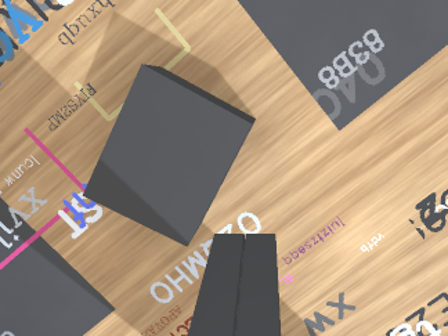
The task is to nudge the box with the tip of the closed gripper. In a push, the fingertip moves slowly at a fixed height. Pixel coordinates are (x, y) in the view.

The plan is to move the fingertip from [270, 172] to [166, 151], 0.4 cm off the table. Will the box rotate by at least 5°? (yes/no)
no
